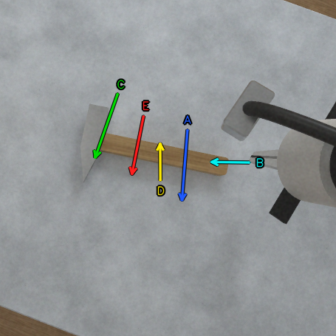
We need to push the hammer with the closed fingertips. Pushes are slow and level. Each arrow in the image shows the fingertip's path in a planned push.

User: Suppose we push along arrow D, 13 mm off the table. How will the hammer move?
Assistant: It slides, and turns counterclockwise by about 20° (seen from above).
